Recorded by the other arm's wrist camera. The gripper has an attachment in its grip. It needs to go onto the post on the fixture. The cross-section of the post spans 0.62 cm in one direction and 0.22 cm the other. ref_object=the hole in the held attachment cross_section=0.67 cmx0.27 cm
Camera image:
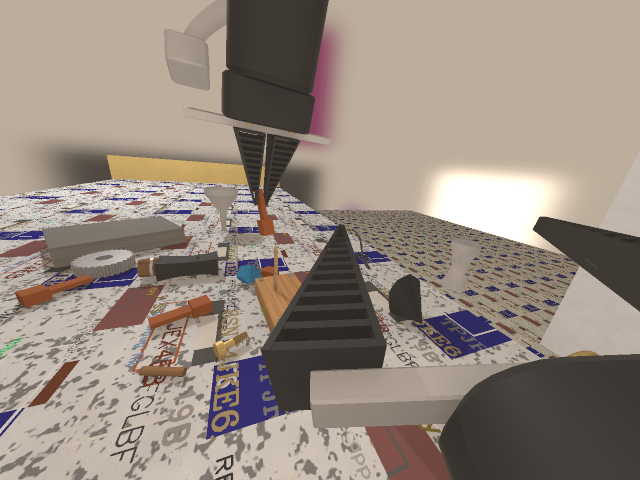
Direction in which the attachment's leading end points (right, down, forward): [0.15, 0.97, 0.20]
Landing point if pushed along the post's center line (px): [267, 237]
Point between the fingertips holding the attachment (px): [259, 204]
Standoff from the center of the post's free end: 0.0035 m
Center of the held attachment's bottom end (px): [267, 234]
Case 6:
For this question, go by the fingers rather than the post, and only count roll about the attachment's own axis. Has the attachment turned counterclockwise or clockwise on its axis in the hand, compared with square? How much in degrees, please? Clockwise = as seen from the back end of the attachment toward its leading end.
Can't tell exactly from this view: probably between 18 deg clockwise and 12 deg counterclockwise. A closer look or another angle would help.
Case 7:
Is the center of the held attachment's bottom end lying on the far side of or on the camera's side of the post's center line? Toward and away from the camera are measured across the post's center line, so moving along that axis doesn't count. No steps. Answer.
Far side
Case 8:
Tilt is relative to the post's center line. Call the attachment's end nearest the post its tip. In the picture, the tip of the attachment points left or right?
right
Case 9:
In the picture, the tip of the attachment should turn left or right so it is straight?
left
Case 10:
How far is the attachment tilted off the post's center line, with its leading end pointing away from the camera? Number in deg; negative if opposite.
-10
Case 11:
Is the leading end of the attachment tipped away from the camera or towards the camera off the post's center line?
Towards
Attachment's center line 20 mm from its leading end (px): [263, 215]
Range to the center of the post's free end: 20.6 cm
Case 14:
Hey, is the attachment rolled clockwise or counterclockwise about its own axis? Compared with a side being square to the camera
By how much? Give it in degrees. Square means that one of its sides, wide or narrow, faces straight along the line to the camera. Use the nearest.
Unclear from this view: probably between 0 deg and 30 deg counterclockwise. I'd look again from closer, or from another side.
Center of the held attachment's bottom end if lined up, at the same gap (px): [276, 244]
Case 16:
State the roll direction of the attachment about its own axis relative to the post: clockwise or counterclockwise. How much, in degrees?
Hard to tell from this view: probably between 2 deg clockwise and 28 deg counterclockwise. I'd look again from closer, or from another side.
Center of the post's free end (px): [276, 247]
